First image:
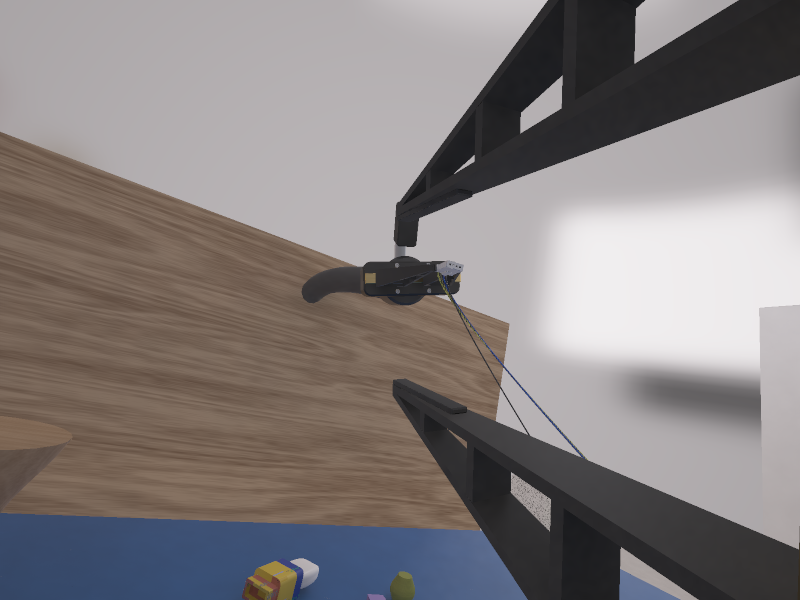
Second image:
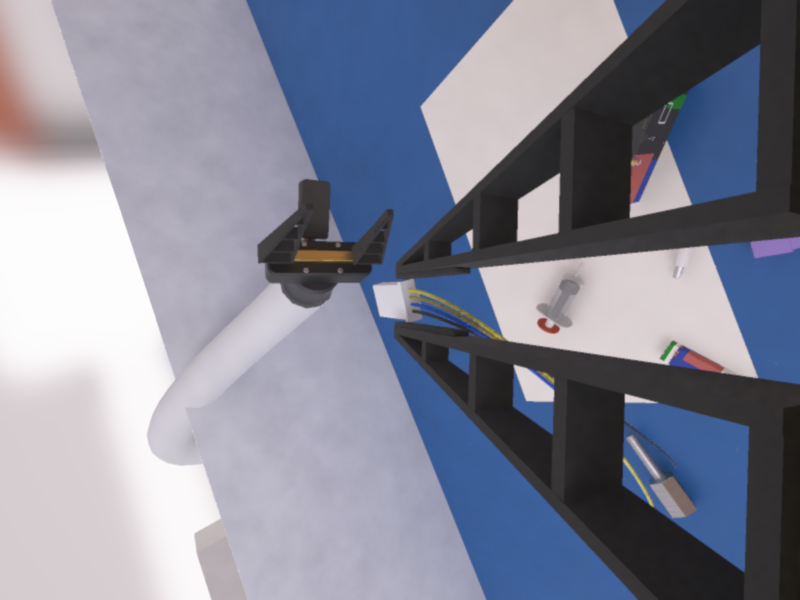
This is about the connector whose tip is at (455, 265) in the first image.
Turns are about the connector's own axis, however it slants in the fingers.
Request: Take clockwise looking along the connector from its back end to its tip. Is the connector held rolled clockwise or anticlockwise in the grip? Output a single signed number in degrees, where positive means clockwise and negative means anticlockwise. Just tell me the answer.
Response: -16
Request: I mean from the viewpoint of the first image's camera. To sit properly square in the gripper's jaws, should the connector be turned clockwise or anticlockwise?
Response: anticlockwise
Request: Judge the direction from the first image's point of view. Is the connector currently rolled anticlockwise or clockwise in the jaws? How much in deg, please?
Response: clockwise, 16°
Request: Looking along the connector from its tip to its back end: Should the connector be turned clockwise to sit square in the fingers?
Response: no
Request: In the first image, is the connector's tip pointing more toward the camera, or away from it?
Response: toward
